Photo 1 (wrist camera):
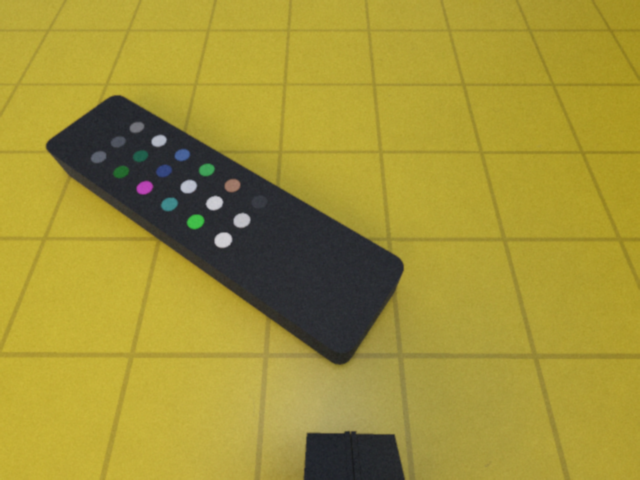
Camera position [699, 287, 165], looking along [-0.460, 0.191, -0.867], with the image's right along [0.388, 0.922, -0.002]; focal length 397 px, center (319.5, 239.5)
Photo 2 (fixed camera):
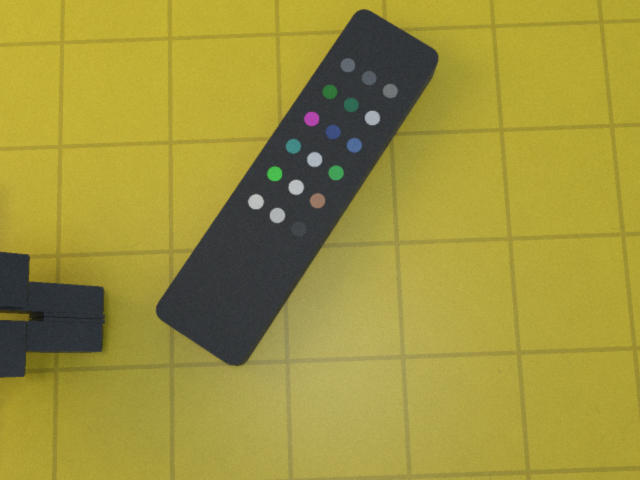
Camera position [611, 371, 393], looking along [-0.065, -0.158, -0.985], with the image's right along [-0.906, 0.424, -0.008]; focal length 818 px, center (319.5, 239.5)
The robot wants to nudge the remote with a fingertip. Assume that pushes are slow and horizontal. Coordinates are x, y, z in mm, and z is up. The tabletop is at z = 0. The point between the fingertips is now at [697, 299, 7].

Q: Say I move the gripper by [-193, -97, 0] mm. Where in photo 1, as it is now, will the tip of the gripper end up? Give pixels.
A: [29, 147]

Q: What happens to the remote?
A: It slides along with almost no turn.
